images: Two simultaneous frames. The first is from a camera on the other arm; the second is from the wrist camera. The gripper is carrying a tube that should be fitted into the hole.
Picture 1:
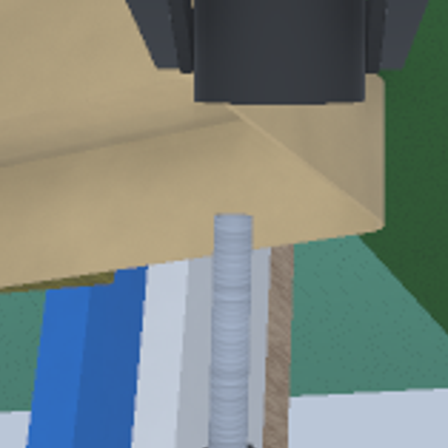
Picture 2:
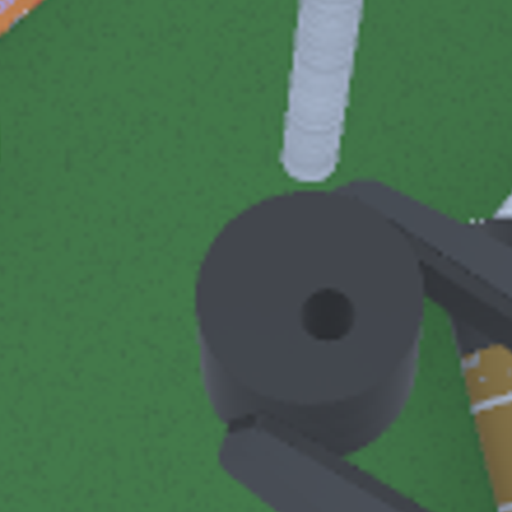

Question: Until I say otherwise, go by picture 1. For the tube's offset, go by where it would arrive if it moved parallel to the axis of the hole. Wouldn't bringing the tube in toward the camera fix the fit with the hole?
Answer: Yes
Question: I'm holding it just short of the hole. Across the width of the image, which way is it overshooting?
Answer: To the left.
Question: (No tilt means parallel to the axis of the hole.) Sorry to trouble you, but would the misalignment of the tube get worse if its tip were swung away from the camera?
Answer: Yes
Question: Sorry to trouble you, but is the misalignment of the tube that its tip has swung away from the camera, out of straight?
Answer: Yes
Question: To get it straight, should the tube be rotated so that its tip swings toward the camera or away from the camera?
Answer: Toward the camera
